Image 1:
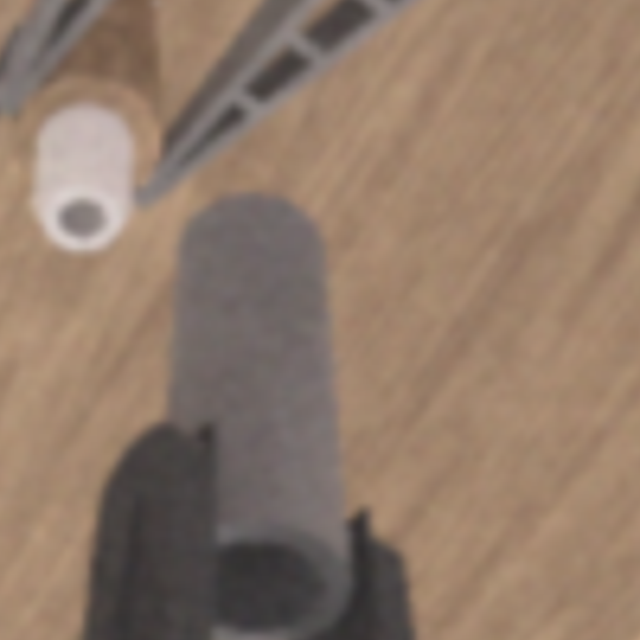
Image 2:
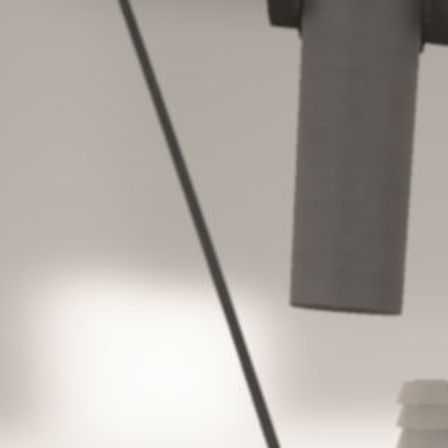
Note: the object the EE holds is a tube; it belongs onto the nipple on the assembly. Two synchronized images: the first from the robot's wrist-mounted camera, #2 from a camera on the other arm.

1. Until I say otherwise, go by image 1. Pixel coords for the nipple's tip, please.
(82, 219)
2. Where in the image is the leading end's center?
(251, 254)
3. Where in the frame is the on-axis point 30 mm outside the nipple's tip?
(76, 380)
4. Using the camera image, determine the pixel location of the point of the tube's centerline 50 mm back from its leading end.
(253, 567)
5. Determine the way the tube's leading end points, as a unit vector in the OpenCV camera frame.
[-0.01, -0.52, 0.86]
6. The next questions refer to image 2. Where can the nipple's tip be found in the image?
(430, 380)
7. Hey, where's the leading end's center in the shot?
(346, 311)
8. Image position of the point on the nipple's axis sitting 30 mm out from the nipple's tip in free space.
(430, 206)
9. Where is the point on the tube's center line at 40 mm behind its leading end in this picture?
(361, 41)
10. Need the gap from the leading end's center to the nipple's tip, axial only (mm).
11.7 mm
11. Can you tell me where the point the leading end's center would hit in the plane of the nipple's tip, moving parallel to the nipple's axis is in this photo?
(347, 385)
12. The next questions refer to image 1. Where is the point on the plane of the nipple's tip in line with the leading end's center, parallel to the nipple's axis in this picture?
(245, 196)
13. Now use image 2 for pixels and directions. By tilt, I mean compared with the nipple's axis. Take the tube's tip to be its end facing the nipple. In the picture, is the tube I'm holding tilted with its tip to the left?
Yes
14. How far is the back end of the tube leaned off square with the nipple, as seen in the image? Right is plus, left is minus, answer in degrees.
4°
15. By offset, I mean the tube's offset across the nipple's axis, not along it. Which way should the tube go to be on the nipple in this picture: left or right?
right
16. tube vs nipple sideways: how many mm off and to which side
14.1 mm, left
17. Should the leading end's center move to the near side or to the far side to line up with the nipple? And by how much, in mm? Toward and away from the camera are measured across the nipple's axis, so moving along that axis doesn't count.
Far side, 15.1 mm
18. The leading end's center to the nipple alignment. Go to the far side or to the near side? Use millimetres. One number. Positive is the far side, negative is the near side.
15.1
